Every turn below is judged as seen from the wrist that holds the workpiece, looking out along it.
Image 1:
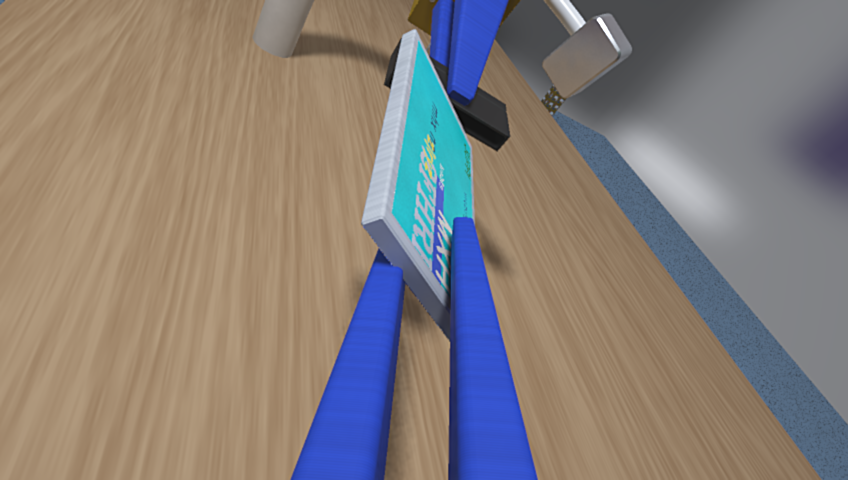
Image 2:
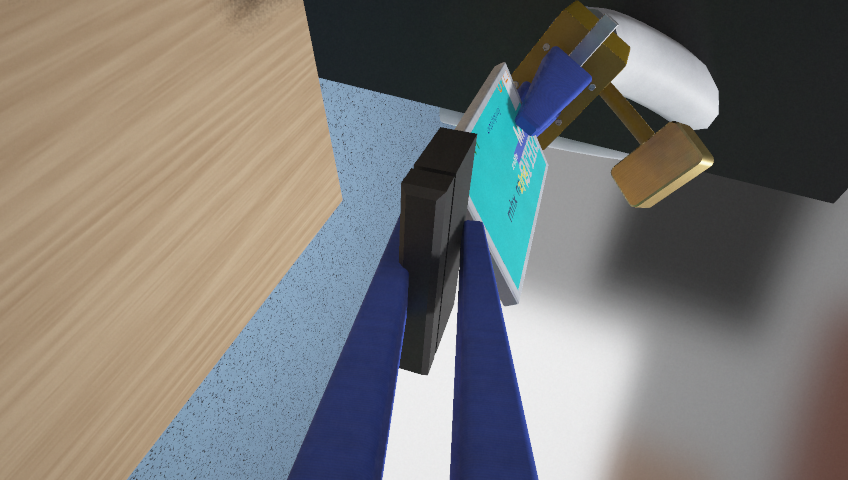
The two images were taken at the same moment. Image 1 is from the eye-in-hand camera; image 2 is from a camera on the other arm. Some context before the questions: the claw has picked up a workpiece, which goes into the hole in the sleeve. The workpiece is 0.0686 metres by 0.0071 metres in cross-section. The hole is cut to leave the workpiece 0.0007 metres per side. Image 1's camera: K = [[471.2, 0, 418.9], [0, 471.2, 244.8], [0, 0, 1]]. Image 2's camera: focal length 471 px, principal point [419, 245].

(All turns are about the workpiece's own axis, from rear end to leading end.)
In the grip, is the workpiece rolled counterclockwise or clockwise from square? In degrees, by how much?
28 degrees counterclockwise
